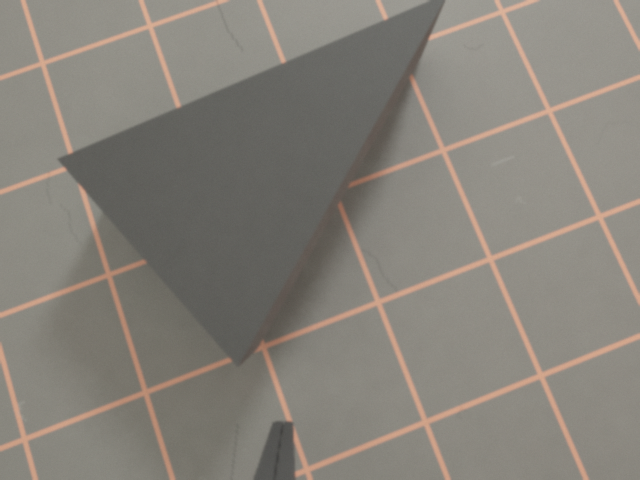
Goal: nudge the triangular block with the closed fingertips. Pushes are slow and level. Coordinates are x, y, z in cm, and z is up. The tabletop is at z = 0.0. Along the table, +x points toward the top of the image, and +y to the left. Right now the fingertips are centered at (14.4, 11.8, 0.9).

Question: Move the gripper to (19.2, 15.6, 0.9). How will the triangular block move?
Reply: It slides along with almost no turn.

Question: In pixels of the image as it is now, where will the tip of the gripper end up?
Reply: (149, 249)
